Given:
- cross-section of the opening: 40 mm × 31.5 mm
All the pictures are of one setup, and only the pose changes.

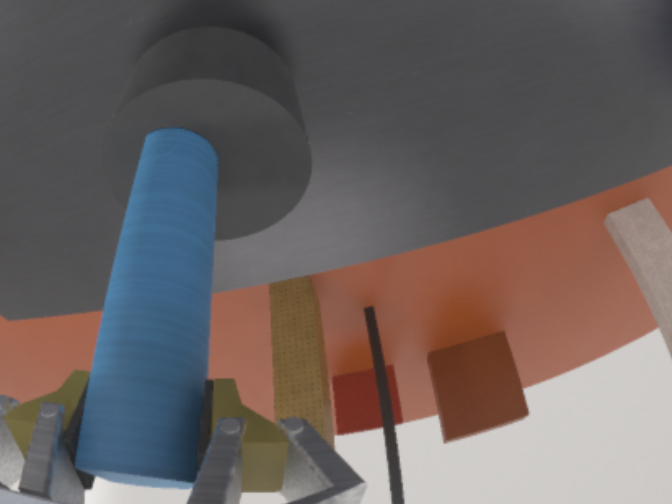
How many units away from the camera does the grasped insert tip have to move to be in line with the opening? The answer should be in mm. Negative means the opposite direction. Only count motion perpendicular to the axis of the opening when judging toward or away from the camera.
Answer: 0.0
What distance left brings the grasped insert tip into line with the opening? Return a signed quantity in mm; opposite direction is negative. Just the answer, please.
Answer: 0.0

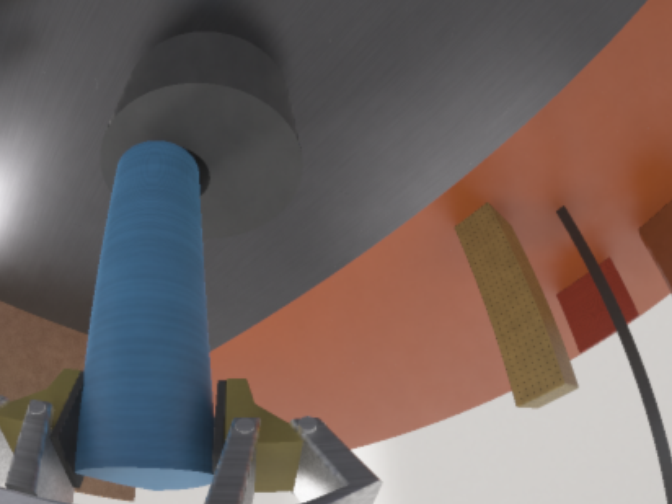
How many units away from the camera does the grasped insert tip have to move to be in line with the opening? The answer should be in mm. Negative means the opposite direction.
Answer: 5.5
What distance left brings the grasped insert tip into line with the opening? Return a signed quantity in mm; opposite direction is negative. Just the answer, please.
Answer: -6.3

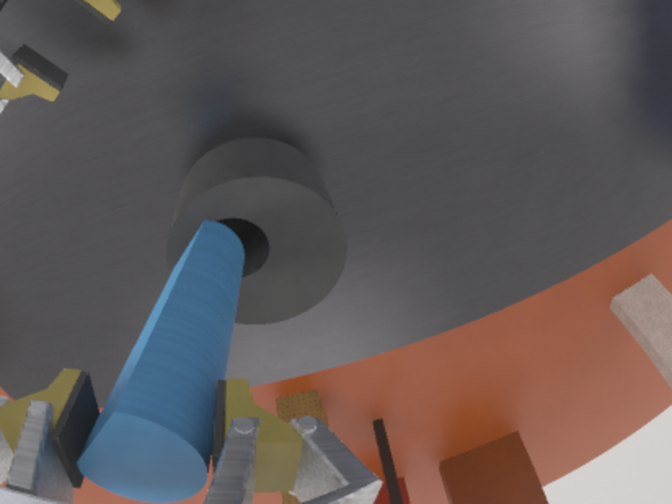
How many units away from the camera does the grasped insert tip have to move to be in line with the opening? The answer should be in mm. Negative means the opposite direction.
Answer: -1.2
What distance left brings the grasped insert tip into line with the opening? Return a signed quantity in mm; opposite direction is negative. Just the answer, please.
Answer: -13.5

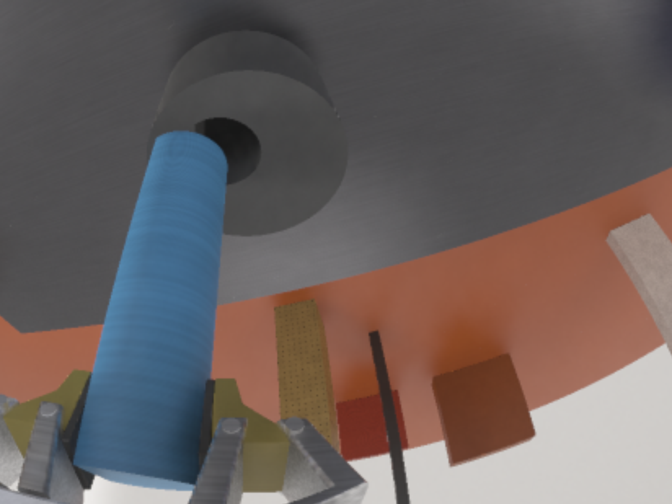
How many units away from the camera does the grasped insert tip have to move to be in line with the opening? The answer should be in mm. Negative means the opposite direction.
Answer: -2.1
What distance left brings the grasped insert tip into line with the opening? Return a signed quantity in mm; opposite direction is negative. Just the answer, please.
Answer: -16.0

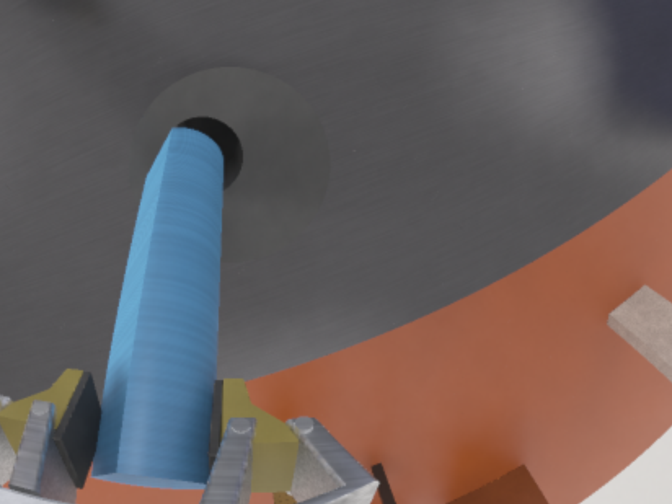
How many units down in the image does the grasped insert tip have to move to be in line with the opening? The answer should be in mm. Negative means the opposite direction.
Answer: -0.3
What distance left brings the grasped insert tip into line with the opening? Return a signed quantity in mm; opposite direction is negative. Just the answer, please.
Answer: -9.6

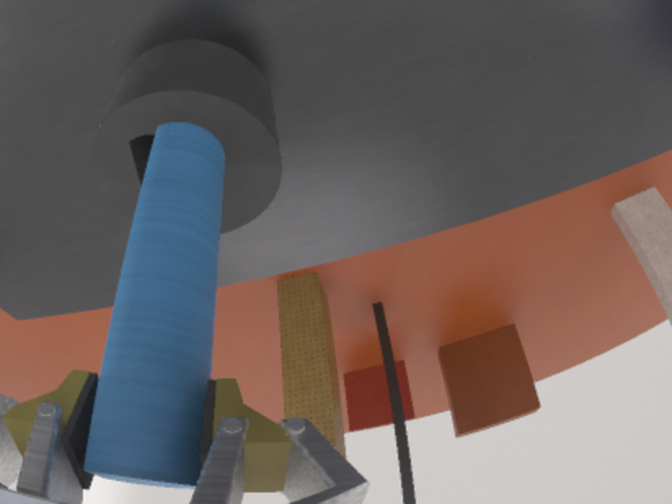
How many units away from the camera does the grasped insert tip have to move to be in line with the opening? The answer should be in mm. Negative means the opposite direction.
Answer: 19.8
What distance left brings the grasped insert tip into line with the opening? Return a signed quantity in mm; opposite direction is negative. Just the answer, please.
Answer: 11.0
